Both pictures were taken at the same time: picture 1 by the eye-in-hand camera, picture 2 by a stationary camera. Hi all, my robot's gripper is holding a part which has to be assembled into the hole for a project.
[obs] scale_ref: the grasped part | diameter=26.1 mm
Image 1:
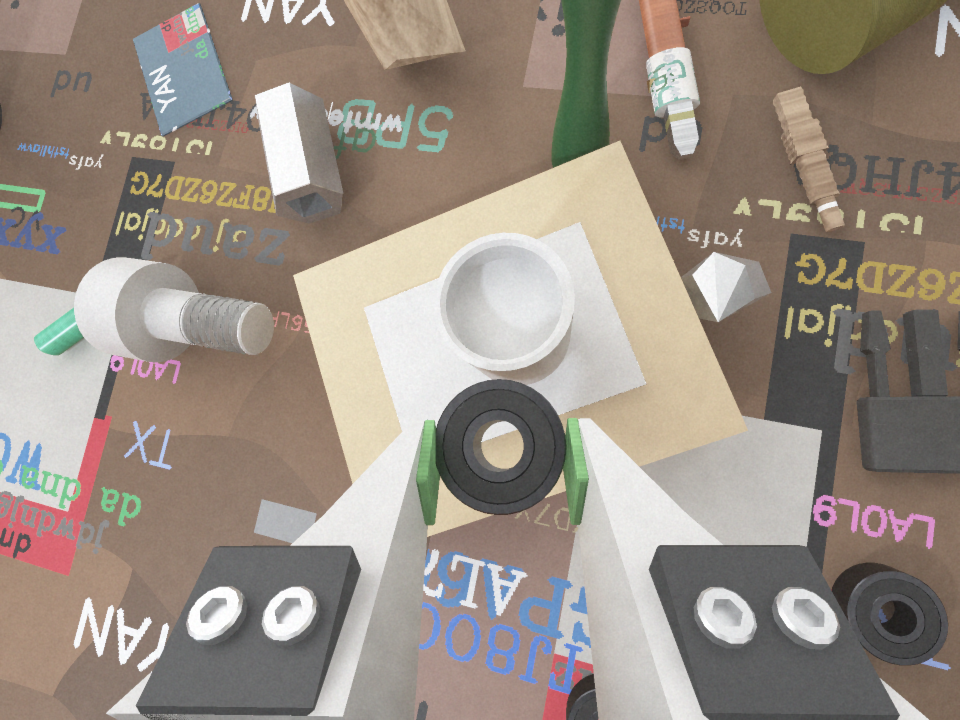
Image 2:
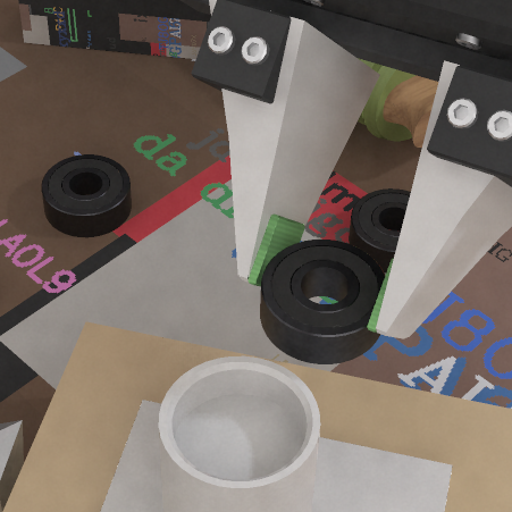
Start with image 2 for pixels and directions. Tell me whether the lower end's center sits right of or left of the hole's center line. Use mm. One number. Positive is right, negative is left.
15.3

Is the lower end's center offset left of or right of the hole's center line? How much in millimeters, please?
15.3 mm right

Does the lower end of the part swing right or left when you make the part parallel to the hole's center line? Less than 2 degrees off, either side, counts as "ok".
ok

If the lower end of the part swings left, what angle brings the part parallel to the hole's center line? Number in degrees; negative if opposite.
0

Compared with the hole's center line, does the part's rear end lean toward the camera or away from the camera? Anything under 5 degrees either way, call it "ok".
ok

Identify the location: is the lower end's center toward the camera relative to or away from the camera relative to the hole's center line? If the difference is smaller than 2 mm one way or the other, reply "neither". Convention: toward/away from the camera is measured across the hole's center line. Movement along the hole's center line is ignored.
Away

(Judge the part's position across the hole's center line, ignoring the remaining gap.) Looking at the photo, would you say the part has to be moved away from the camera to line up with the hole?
No

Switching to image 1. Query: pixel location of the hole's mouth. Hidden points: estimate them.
(502, 300)

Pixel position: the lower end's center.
(504, 444)

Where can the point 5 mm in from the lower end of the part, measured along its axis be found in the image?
(501, 445)

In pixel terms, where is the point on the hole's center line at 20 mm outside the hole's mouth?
(489, 271)

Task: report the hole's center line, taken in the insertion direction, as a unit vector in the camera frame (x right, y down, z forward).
[0.16, 0.12, 0.98]

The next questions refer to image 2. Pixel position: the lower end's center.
(322, 314)

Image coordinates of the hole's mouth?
(239, 419)

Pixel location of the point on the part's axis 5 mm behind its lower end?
(323, 299)

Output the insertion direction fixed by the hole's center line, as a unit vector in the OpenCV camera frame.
[-0.04, 0.67, 0.74]

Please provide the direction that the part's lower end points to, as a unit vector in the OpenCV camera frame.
[-0.04, 0.65, 0.76]

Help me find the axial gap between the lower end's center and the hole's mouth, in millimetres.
0.5

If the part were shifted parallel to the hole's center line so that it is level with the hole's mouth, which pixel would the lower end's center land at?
(322, 316)

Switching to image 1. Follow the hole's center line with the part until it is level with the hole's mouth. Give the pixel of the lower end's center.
(504, 444)
